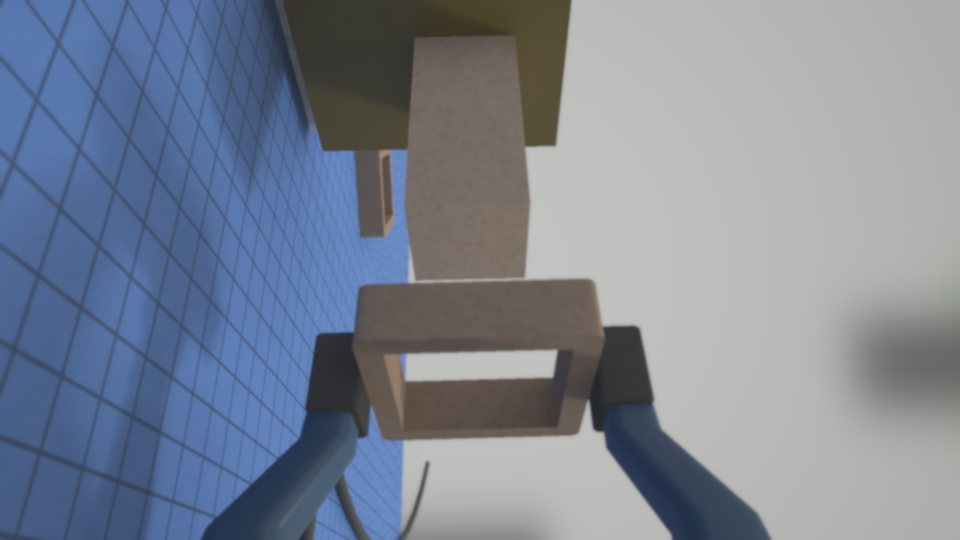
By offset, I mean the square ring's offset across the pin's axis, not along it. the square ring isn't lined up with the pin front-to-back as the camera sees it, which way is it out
forward, toward the camera

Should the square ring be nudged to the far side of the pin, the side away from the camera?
Yes

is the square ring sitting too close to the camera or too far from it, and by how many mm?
too close to the camera, 6.6 mm

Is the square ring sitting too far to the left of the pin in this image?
No

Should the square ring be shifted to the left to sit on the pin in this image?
Yes
